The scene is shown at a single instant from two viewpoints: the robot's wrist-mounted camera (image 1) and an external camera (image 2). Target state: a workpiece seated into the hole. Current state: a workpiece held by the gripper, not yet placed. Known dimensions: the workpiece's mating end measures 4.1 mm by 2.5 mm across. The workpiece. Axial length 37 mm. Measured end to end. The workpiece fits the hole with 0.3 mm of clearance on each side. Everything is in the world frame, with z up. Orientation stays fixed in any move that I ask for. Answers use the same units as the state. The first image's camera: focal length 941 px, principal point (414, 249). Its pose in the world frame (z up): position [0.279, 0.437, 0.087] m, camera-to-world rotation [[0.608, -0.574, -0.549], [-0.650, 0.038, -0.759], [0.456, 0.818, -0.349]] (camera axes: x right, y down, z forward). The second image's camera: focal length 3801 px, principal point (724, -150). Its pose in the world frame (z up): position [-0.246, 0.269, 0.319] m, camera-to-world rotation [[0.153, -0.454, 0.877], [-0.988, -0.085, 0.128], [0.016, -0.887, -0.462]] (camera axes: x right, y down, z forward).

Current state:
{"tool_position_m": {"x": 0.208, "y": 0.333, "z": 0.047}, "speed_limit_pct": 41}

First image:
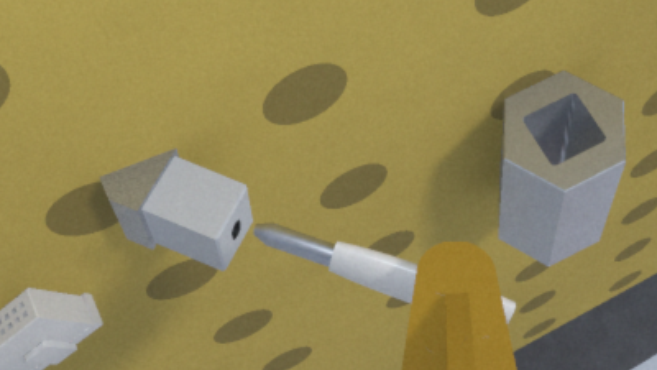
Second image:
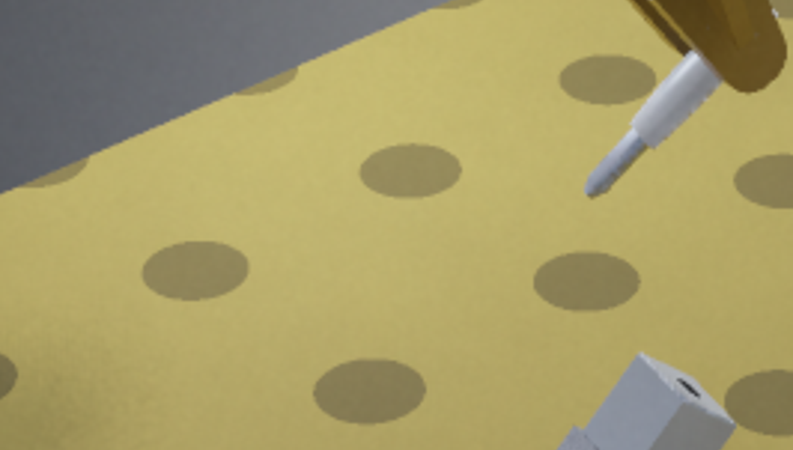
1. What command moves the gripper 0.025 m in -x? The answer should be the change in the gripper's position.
{"x": -0.025, "y": 0.000, "z": 0.000}
